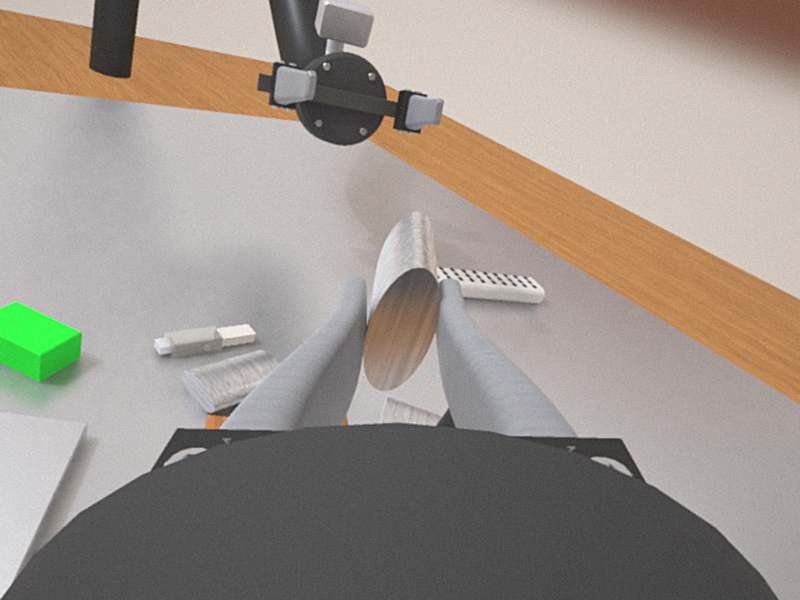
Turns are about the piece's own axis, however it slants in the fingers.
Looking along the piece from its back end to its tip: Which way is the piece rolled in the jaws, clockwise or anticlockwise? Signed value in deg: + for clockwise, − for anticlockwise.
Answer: 17.2
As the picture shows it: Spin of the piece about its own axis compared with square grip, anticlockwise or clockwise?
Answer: clockwise
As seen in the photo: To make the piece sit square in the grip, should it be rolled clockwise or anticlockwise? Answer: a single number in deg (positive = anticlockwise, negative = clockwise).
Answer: 17.2
